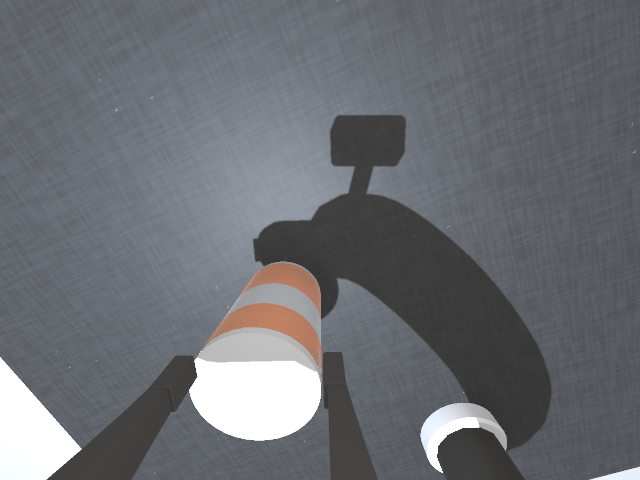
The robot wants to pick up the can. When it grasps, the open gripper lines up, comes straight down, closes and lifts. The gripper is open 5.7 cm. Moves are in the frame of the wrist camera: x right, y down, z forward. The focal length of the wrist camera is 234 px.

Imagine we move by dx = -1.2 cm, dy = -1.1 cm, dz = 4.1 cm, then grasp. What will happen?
It slips out as the fingers close.
